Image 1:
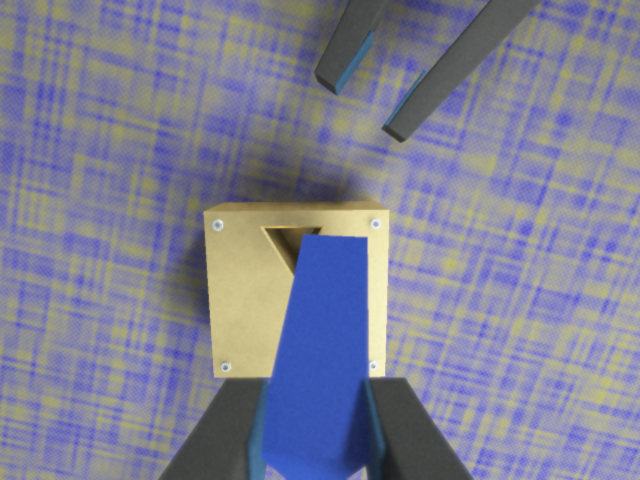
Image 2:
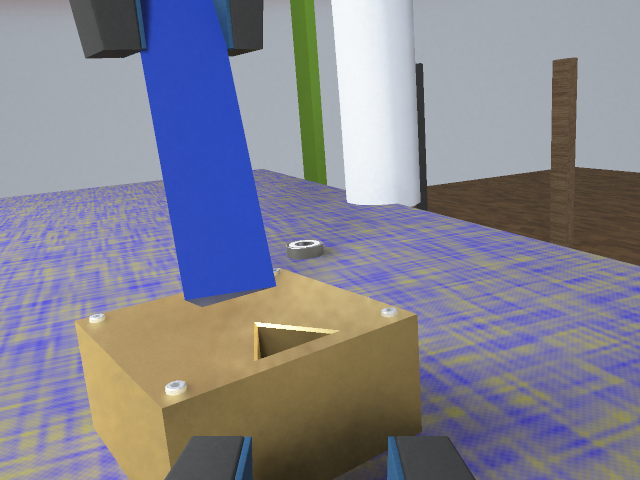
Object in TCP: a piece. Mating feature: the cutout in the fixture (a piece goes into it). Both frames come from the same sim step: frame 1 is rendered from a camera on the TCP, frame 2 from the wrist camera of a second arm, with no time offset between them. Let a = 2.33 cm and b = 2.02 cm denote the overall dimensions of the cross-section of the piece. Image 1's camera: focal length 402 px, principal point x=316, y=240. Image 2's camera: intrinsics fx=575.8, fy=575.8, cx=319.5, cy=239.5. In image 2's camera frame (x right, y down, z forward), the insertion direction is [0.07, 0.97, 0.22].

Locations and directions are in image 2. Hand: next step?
Swing the piece's rear end 5° right and 24° to the near side, pivoting on its leading end. Shift the piece 14.3 mm right and 8.4 mm to the far side. Then slide it straight in.
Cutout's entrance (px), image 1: x=293, y=244
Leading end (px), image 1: x=335, y=250
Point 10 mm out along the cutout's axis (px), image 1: x=291, y=250
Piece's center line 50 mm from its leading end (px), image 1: x=324, y=359
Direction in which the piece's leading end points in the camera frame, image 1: [0.10, -0.57, 0.82]
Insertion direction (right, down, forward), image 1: [0.00, -0.19, 0.98]
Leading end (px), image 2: x=221, y=298
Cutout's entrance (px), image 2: x=283, y=336
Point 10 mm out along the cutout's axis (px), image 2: x=279, y=301
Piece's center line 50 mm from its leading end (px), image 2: x=185, y=106
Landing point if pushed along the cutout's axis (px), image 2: x=228, y=356
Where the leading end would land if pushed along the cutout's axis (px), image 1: x=333, y=242
